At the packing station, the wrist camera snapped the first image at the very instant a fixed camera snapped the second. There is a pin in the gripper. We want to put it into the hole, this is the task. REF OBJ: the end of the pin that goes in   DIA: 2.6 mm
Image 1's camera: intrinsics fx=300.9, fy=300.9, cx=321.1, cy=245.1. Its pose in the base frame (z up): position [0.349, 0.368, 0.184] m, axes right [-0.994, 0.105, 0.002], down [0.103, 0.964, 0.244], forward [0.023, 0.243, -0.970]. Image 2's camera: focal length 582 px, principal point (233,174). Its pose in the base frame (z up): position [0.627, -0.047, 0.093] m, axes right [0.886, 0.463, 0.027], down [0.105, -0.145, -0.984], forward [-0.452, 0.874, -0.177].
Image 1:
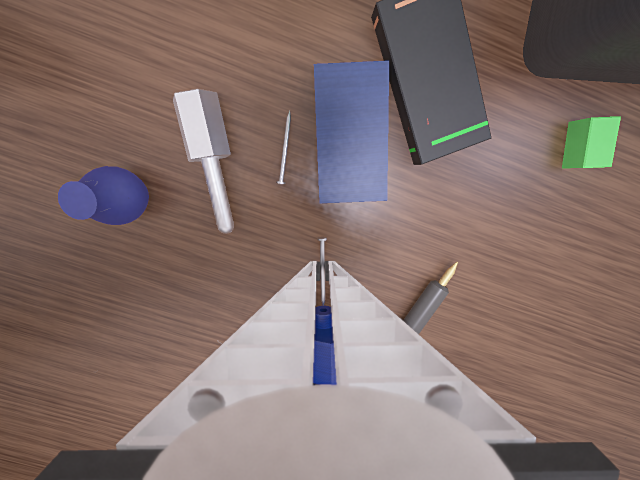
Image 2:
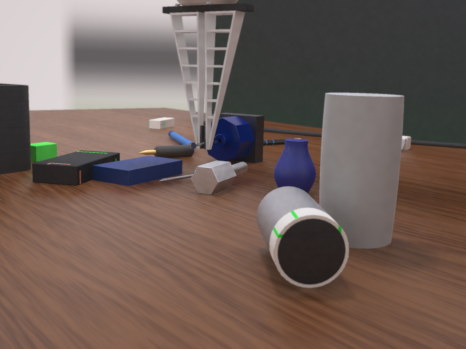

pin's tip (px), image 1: (323,305)
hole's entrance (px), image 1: (323,310)
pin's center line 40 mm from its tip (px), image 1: (321,238)
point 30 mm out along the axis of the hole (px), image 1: (322,260)
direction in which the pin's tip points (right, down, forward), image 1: [0.02, 0.97, 0.24]
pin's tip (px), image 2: (218,141)
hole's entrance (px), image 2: (219,140)
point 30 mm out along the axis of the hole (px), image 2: (201,143)
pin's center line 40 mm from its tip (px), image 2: (193,145)
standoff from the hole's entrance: 3 mm
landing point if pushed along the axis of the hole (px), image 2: (219,141)
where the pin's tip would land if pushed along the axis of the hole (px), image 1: (323,309)

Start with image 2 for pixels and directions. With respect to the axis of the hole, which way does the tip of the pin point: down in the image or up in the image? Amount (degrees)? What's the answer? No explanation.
0°
